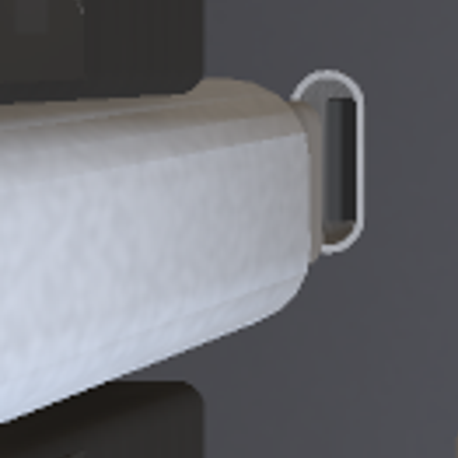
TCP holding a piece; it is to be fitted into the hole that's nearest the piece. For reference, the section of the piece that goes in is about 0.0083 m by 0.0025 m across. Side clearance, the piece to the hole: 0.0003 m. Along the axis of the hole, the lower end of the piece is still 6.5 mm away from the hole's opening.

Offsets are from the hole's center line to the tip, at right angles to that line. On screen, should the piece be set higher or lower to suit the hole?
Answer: higher

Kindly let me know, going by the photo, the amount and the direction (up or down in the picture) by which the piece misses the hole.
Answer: Down, 1 mm

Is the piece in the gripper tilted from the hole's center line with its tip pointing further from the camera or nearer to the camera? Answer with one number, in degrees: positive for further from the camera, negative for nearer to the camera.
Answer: -1

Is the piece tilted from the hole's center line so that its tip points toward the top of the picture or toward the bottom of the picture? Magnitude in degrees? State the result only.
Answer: Up, 2°

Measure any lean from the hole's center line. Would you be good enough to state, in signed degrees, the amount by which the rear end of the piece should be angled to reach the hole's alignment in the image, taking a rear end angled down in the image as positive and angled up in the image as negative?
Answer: -2°

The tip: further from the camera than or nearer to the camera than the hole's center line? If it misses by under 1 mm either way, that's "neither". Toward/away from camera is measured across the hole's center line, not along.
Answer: Nearer

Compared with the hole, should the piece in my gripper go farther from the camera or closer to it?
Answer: It should go farther from the camera.

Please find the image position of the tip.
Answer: (298, 183)

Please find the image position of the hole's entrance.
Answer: (328, 161)

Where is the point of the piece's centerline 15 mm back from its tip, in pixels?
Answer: (129, 224)

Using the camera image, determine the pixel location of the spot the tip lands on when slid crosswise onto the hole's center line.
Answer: (270, 170)

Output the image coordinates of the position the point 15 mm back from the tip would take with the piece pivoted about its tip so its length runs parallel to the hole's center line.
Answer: (131, 212)

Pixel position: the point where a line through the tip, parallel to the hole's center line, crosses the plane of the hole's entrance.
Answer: (354, 173)
